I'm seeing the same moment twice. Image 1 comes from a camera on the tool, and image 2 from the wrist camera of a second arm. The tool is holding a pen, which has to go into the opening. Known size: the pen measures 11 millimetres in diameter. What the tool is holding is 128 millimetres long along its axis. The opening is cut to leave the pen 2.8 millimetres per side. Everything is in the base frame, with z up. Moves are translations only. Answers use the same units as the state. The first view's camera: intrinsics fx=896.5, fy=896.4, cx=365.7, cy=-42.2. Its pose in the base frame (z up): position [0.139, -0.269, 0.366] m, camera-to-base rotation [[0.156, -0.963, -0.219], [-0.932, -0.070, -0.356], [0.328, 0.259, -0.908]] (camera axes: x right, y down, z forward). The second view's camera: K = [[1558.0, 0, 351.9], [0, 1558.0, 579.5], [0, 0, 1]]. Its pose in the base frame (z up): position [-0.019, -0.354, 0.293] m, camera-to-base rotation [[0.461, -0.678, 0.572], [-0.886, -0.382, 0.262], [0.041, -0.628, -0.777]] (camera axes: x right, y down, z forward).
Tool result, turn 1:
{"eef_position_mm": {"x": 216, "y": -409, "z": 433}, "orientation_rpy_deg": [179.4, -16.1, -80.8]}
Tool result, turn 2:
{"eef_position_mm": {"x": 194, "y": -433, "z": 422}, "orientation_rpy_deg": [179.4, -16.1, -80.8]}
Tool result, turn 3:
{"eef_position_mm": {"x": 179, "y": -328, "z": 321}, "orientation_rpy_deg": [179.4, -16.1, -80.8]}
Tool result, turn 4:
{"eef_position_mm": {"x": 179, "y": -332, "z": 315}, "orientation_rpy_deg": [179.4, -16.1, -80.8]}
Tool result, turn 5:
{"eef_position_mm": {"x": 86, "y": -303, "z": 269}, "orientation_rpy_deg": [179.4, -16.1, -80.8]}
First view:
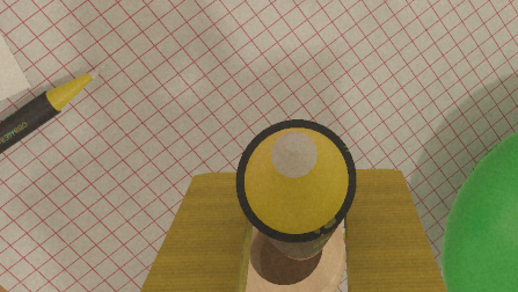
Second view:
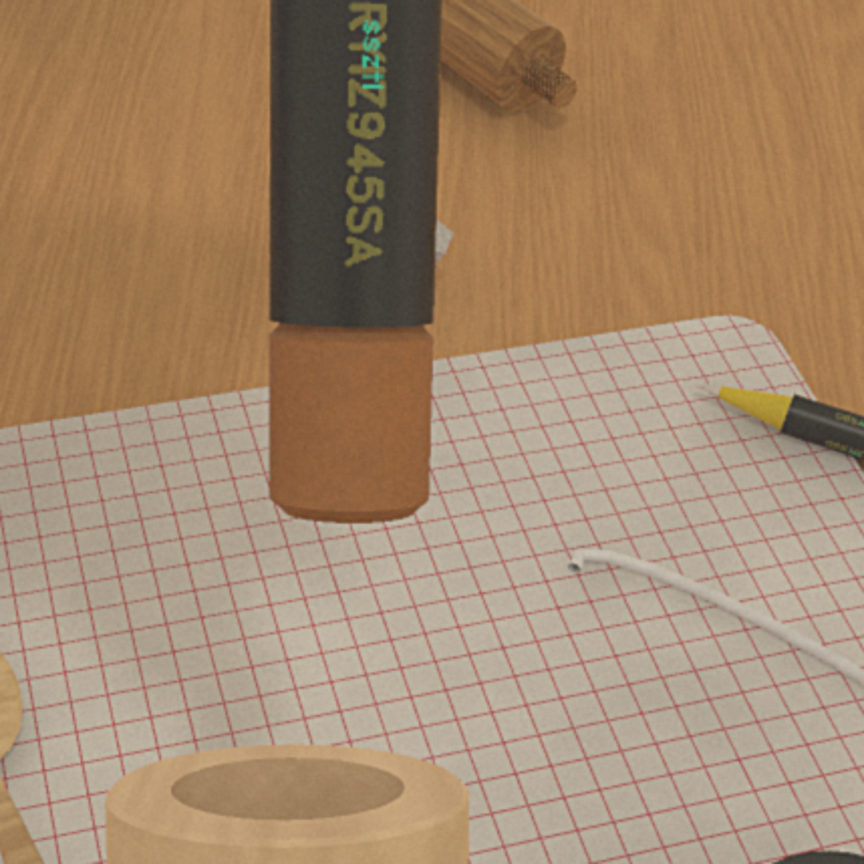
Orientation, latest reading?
[179.4, -16.1, -80.8]

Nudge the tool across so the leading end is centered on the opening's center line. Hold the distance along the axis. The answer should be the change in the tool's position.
{"x": -1, "y": 4, "z": -1}

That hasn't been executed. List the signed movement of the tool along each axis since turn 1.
{"x": -130, "y": 106, "z": -164}

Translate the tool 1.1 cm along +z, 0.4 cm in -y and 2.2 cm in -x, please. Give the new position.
{"x": 64, "y": -307, "z": 280}
